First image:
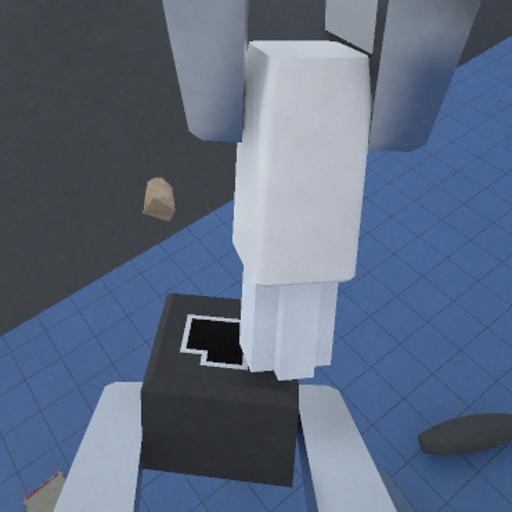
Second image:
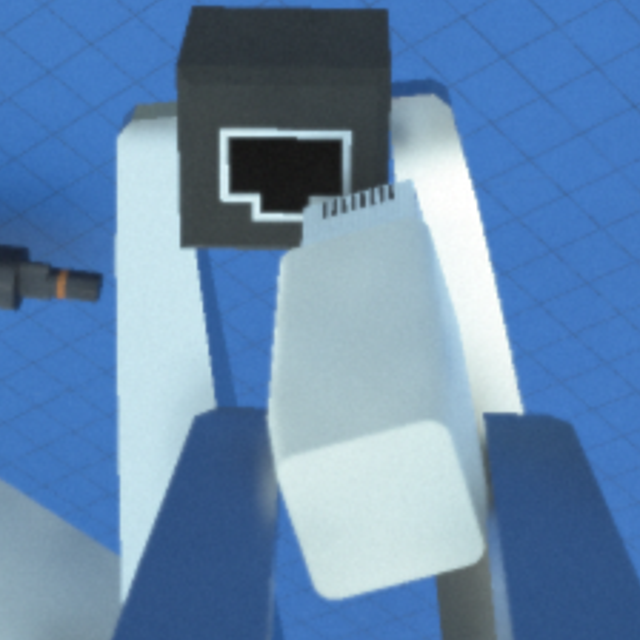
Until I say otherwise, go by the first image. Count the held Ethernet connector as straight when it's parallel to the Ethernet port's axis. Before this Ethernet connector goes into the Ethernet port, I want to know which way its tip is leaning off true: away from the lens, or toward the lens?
Toward the lens
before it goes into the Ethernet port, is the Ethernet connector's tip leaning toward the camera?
yes
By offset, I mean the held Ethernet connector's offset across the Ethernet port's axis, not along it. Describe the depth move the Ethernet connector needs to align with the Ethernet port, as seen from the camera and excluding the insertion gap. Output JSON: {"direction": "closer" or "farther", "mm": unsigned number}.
{"direction": "farther", "mm": 5.0}
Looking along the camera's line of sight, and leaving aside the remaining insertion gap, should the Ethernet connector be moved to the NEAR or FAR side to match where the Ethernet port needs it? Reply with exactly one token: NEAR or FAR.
FAR
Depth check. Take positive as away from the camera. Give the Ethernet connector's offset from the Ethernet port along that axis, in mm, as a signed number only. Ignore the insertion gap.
-5.0
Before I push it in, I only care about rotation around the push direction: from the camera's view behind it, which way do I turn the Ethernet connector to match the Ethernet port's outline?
Clockwise
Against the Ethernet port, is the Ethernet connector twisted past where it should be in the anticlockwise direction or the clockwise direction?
anticlockwise
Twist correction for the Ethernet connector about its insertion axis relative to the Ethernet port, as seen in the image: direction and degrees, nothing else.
clockwise 17°
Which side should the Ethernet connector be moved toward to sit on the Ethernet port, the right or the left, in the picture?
left
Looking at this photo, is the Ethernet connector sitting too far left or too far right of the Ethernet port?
It's sitting too far right.
